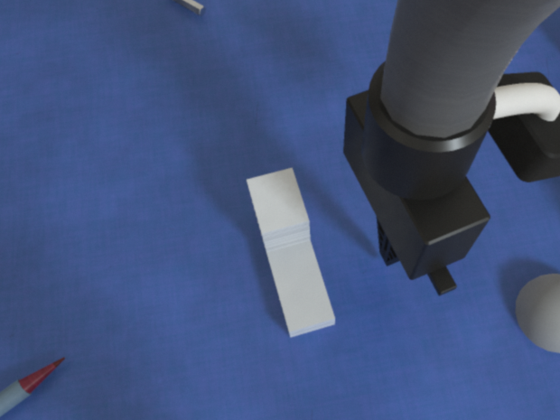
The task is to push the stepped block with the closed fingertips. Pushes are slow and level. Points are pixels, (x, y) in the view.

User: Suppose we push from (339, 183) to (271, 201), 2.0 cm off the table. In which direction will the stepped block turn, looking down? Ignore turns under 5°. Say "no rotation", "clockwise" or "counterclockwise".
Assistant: counterclockwise
